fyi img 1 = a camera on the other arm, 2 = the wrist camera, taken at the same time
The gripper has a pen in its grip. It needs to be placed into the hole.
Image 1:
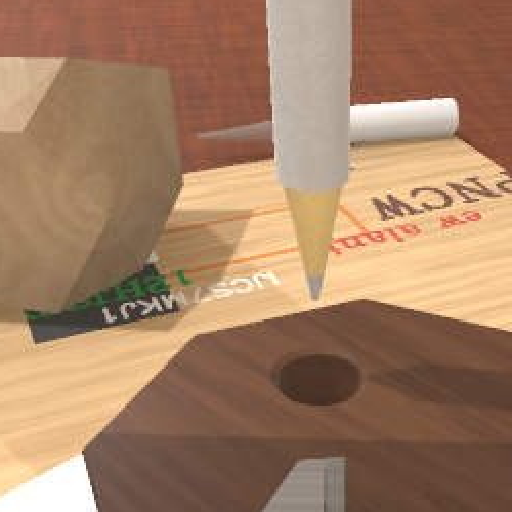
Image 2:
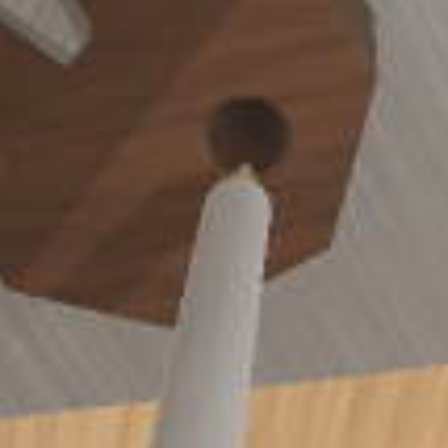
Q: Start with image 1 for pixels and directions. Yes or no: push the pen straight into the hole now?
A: Yes. It's lined up and straight, so slide it straight in.
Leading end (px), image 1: (315,299)
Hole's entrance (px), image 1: (319,374)
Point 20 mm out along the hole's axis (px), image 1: (317,244)
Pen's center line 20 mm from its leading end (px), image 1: (312,146)
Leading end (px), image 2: (245,165)
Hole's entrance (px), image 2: (245,138)
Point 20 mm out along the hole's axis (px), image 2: (236,186)
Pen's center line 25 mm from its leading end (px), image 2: (233,233)
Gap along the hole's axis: 11.8 mm
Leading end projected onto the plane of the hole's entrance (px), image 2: (250,138)
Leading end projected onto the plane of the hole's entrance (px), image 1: (316,372)
